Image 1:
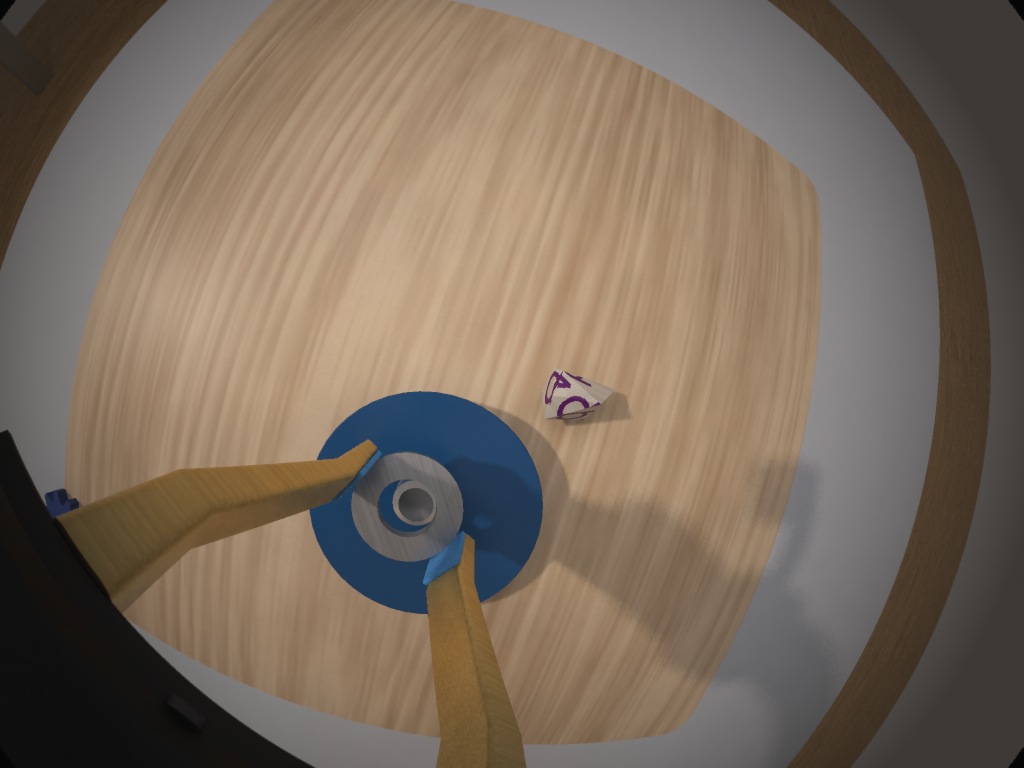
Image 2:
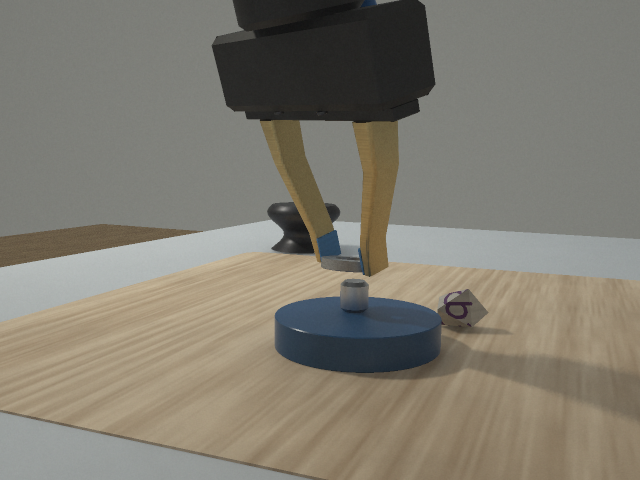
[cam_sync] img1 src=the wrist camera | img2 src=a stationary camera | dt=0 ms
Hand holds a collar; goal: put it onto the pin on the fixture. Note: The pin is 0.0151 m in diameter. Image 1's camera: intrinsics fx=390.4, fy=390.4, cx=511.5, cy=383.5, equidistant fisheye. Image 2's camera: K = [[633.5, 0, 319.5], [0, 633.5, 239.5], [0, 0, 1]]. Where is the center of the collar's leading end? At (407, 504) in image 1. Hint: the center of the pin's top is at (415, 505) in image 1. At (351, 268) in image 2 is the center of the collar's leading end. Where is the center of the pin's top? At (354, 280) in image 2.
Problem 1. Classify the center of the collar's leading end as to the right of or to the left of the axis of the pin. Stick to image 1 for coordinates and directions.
left

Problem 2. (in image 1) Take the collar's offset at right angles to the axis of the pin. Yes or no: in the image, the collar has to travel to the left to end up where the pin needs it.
No

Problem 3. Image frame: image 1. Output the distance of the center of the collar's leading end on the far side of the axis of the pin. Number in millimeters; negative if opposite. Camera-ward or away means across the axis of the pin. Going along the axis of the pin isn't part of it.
-1.3

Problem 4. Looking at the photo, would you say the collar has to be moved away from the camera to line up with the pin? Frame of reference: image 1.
Yes

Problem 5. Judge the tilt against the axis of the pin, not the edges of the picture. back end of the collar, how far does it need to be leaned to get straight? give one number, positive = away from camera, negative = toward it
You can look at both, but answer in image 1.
+5°

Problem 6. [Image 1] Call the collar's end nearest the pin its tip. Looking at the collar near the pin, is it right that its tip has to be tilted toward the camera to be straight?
Yes

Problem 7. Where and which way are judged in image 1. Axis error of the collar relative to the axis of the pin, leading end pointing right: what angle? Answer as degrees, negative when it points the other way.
-1
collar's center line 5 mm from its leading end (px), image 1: (407, 508)
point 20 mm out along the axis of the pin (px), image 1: (412, 526)
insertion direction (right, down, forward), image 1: [-0.19, 0.02, 0.98]
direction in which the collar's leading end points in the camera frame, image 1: [-0.22, 0.10, 0.97]
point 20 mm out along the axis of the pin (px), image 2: (355, 243)
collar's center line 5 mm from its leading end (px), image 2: (351, 259)
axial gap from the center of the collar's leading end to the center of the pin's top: 6.0 mm
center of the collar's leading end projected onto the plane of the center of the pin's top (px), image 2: (350, 279)
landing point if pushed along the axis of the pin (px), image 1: (409, 499)
